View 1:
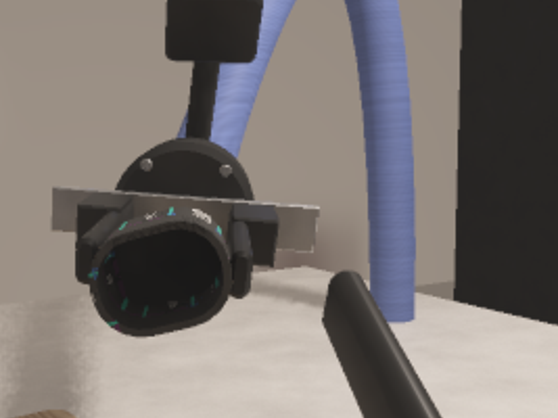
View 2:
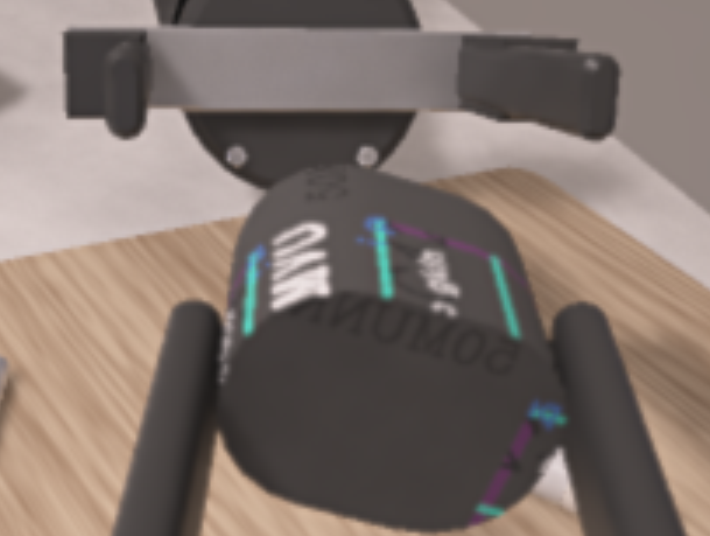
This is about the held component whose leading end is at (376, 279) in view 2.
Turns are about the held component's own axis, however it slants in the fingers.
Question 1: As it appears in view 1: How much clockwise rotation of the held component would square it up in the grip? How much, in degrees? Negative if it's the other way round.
+19

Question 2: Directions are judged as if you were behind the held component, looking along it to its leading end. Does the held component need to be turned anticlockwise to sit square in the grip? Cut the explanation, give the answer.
yes

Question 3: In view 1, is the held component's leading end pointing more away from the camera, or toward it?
toward

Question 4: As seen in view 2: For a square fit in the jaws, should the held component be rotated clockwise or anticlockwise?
anticlockwise

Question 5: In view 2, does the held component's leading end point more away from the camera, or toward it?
away

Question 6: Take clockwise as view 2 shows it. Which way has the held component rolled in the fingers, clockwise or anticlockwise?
clockwise
